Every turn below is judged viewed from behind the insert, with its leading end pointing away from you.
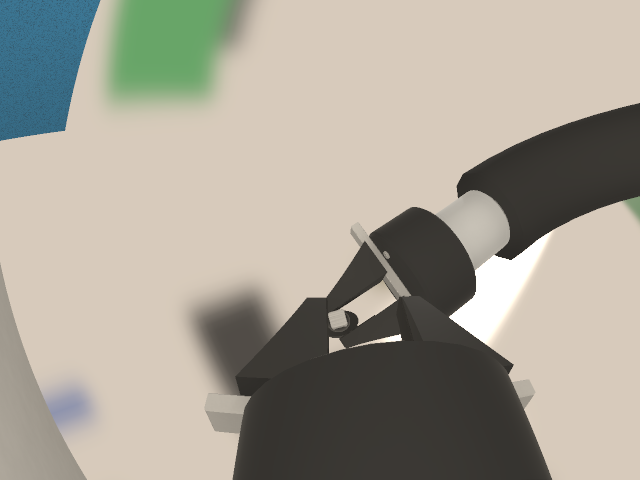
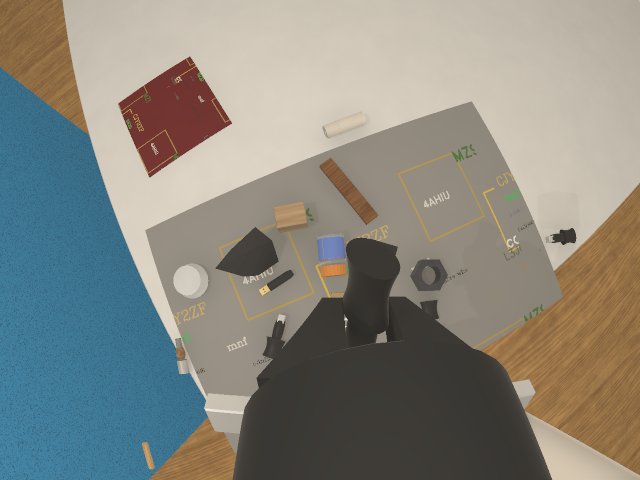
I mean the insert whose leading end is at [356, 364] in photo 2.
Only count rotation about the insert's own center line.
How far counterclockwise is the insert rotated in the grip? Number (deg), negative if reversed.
18.5
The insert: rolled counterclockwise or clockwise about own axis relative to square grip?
counterclockwise
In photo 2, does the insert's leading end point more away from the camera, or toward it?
away
